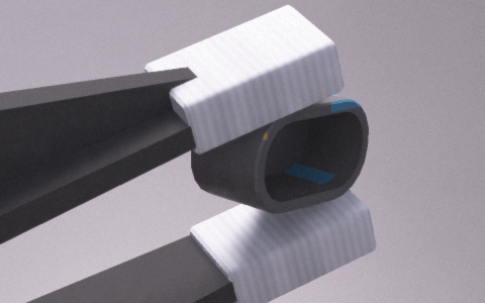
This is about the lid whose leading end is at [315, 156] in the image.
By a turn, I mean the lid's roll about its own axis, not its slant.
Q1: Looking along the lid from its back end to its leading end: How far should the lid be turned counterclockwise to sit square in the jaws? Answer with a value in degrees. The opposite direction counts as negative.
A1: -26
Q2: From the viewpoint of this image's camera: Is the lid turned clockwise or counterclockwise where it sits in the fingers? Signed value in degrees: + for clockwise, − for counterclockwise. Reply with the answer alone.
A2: 26
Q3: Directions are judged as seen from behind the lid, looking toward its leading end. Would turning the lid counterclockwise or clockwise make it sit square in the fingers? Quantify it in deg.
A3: 26° clockwise
